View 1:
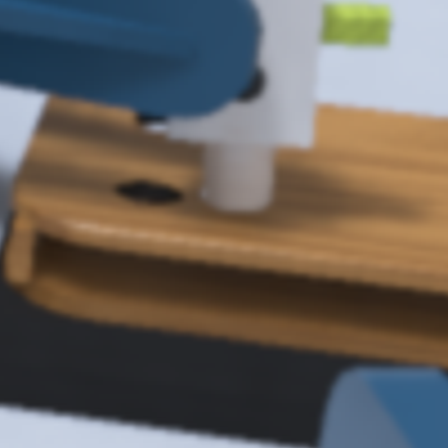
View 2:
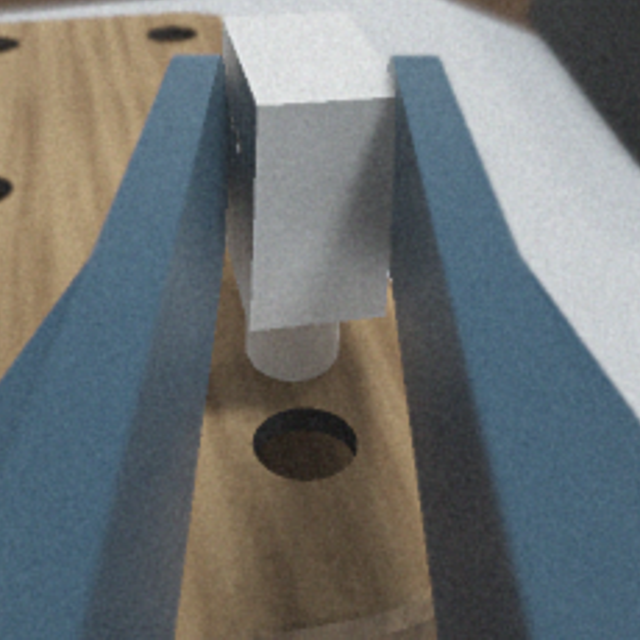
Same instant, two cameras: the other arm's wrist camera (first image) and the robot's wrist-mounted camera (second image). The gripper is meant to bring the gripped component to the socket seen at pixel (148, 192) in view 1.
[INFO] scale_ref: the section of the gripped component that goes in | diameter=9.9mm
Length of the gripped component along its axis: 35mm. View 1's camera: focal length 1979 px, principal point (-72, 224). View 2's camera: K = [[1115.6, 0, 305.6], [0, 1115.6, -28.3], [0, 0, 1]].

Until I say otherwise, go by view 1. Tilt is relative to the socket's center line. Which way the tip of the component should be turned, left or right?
It should be turned to the left.

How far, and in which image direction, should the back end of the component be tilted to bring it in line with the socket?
4° to the right

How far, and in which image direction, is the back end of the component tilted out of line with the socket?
4° to the left

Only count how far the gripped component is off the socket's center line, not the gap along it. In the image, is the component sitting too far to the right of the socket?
Yes

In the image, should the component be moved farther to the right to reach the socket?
No

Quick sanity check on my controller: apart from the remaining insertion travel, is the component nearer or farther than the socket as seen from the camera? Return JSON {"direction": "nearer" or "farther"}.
{"direction": "nearer"}
